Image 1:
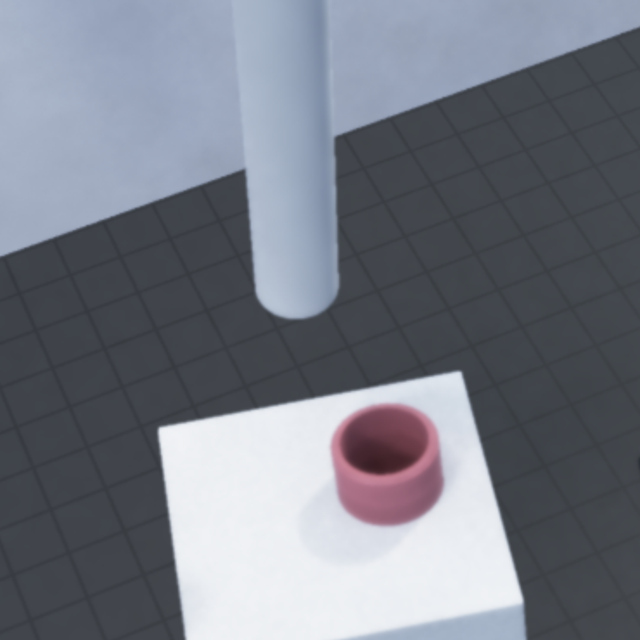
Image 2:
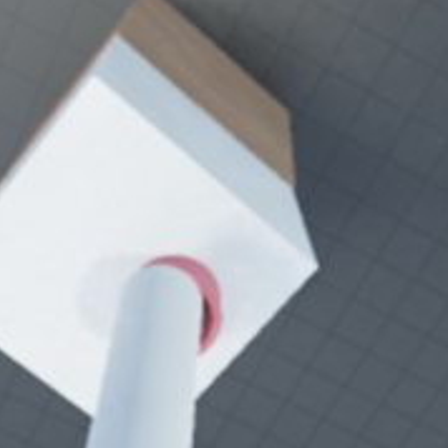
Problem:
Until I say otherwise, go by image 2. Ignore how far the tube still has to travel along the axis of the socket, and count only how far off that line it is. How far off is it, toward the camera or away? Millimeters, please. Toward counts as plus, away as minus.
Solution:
+9.6 mm
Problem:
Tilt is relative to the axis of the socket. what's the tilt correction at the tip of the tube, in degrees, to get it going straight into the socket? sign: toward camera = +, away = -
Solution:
-9°
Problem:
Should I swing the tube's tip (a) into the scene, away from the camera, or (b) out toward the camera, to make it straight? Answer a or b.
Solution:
a
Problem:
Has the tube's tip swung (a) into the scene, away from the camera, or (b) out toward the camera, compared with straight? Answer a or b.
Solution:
b
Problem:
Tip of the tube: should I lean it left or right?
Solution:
Left.
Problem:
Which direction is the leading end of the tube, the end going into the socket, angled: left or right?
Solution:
right
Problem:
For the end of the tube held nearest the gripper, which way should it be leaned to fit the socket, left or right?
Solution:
right
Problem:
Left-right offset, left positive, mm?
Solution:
1.7 mm
